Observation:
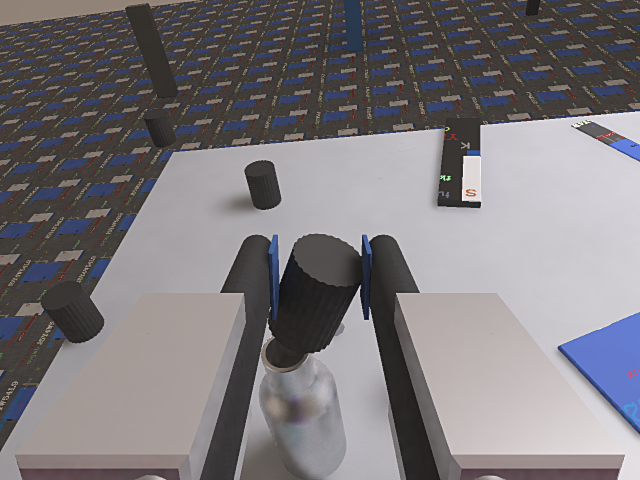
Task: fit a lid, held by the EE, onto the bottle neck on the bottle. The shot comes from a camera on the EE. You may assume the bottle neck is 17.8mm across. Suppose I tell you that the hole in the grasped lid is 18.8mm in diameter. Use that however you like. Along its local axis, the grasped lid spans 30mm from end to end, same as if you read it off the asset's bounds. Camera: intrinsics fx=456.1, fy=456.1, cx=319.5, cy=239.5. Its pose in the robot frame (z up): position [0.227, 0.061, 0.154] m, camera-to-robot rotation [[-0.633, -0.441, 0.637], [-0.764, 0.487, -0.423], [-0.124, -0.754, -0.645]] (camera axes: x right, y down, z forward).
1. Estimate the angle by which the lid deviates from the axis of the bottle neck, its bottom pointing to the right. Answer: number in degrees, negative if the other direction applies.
-25
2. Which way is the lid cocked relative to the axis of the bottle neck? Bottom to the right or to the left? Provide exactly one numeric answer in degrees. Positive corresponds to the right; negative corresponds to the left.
-25
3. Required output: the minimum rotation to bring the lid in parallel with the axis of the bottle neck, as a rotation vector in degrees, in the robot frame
[-21, 14, 0]
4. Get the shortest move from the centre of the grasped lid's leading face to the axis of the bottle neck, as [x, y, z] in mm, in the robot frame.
[4.8, 5.6, 0.0]
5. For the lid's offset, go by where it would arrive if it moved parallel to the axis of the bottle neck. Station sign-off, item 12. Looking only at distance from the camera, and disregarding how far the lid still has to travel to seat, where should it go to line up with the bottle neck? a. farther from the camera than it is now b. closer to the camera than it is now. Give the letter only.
a
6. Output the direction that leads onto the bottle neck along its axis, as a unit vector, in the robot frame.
[0.00, 0.00, -1.00]
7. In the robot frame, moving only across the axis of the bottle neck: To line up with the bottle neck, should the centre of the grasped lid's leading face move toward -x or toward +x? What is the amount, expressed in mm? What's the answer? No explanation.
+x, 4.8 mm
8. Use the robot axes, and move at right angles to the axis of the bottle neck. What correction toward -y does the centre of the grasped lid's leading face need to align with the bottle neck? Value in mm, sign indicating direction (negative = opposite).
-5.6
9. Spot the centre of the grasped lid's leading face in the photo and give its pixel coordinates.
(300,325)
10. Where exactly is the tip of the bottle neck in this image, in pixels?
(285,350)
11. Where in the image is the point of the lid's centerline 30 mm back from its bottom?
(329,259)
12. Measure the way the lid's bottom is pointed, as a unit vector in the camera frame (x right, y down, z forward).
[-0.31, 0.75, 0.58]
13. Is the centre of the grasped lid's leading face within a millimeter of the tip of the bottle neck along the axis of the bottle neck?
no
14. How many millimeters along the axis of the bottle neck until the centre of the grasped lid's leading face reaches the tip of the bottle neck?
13.0 mm
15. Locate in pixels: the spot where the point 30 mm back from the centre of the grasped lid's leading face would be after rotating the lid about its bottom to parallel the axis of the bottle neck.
(285,259)
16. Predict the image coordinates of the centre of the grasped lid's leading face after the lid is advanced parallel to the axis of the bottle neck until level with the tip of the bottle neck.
(306,348)
